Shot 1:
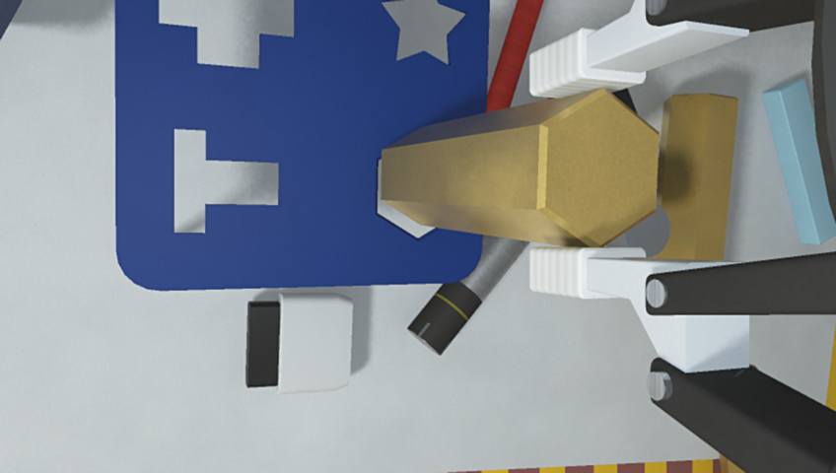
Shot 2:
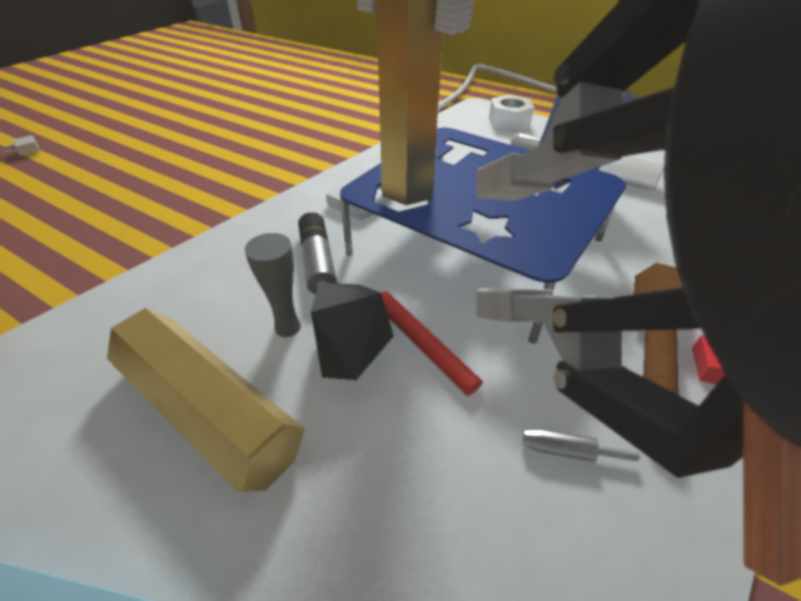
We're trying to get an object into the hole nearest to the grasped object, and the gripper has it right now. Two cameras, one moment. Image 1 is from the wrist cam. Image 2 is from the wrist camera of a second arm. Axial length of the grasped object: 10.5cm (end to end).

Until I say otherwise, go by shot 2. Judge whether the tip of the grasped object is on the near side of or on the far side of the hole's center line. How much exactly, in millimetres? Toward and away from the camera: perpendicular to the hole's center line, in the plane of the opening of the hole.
near side, 1.5 mm
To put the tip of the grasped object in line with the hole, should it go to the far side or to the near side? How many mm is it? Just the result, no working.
far side, 1.5 mm
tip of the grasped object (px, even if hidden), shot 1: (420, 176)
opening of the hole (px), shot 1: (420, 187)
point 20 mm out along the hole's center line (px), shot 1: (442, 188)
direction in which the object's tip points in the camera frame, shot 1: [-0.36, -0.07, 0.93]
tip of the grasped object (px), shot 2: (408, 191)
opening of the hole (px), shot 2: (401, 193)
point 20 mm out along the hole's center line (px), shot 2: (402, 162)
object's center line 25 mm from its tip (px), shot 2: (409, 152)
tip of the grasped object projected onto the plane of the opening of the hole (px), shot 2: (408, 194)
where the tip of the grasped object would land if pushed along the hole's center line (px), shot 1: (418, 176)
